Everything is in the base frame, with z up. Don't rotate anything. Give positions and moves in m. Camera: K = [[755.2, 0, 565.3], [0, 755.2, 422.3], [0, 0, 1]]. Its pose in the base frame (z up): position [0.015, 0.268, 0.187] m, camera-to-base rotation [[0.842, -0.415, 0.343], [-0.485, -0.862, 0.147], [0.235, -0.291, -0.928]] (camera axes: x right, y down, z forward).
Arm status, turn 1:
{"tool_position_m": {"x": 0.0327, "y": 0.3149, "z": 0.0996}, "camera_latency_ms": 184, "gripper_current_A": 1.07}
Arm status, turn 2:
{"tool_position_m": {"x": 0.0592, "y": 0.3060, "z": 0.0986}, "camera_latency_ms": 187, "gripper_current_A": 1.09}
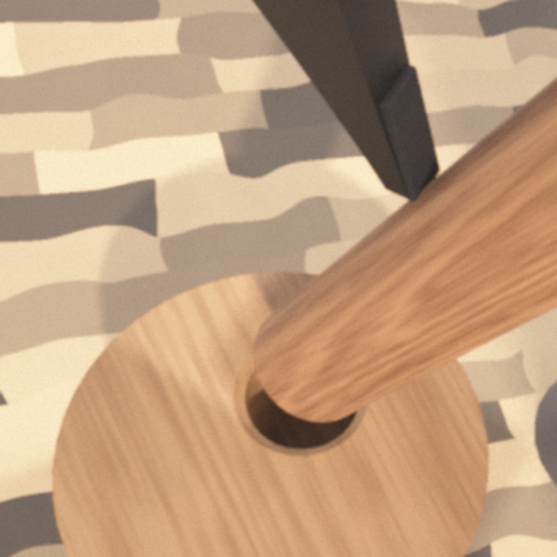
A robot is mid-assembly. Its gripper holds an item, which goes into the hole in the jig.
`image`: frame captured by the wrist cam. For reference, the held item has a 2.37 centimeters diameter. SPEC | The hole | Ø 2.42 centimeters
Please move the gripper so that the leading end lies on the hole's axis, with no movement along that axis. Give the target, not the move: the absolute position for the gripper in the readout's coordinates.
{"x": 0.0569, "y": 0.3085, "z": 0.0986}
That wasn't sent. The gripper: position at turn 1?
{"x": 0.0327, "y": 0.3149, "z": 0.0996}
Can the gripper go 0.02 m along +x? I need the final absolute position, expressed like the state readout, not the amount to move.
{"x": 0.0792, "y": 0.3060, "z": 0.0986}
